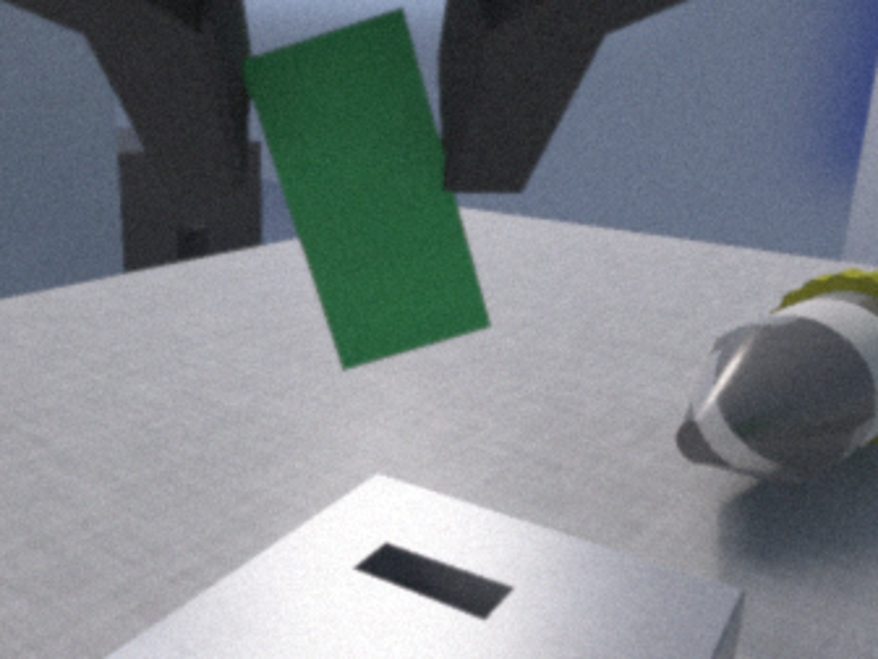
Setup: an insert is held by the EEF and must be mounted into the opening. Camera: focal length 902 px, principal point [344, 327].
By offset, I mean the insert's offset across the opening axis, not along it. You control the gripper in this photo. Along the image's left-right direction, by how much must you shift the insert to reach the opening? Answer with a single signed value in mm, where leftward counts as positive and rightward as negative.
-3.3 mm
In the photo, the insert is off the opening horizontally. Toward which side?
The left side
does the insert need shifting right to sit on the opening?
yes
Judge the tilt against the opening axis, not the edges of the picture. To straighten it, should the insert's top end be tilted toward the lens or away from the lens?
Away from the lens, 3 degrees.
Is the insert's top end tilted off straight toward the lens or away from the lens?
Toward the lens, 3 degrees.
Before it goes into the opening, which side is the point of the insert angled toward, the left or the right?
It's angled toward the right.
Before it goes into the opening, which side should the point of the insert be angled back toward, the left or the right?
It should be angled back toward the left.
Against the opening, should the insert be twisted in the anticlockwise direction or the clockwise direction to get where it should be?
clockwise
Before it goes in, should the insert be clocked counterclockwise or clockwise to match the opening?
clockwise
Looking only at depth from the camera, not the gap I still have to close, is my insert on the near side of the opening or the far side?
It's on the far side.
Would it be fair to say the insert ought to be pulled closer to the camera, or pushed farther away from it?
pulled
